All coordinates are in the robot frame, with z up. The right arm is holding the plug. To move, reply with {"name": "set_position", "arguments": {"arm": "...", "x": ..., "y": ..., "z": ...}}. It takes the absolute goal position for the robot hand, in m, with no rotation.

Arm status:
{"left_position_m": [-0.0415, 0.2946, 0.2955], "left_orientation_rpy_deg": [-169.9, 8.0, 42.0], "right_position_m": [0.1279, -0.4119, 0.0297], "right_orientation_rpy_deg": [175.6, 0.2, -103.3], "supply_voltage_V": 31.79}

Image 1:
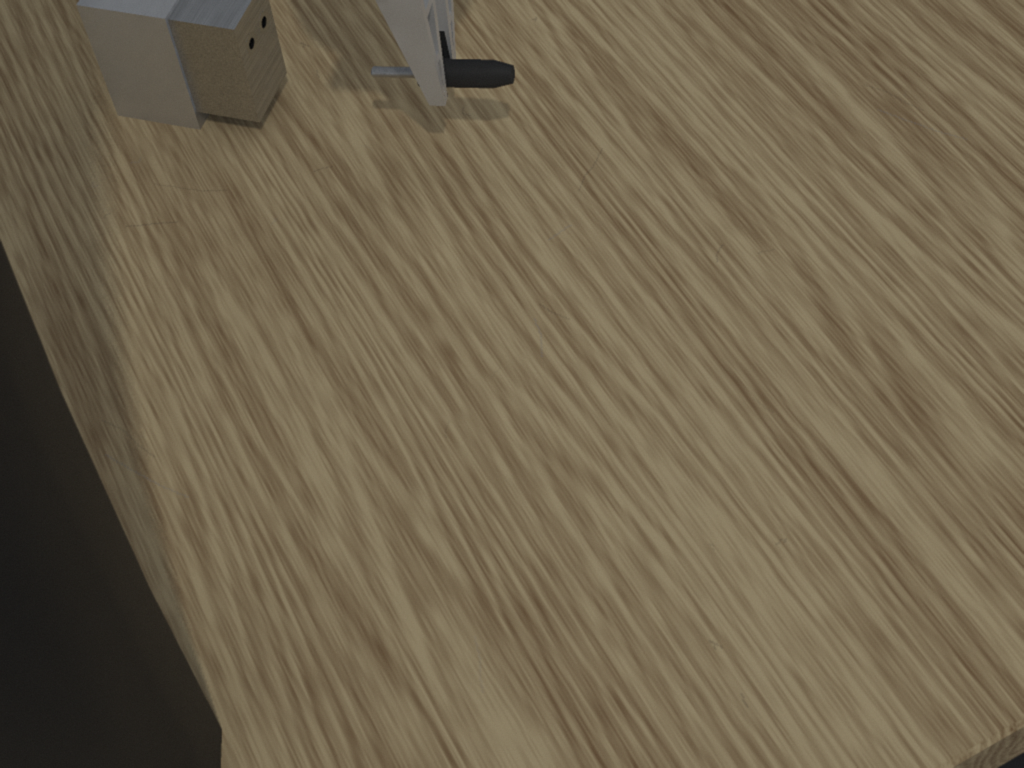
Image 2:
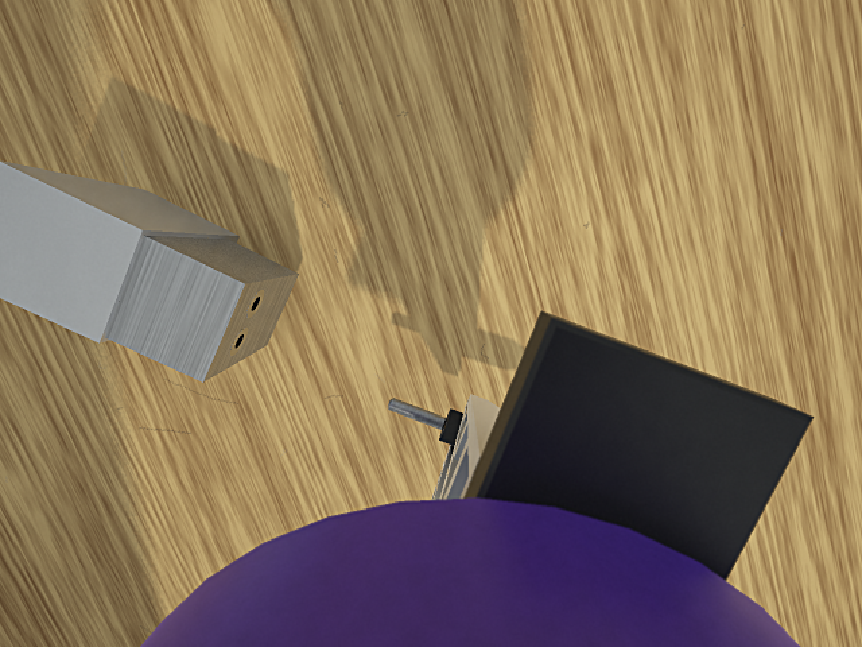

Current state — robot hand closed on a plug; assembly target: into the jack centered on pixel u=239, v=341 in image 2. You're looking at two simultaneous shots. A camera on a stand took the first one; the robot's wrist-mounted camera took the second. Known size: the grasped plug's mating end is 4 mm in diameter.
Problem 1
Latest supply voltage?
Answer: 31.79 V
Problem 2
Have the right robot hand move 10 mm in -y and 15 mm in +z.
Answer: {"name": "set_position", "arguments": {"arm": "right", "x": 0.1279, "y": -0.4219, "z": 0.0447}}
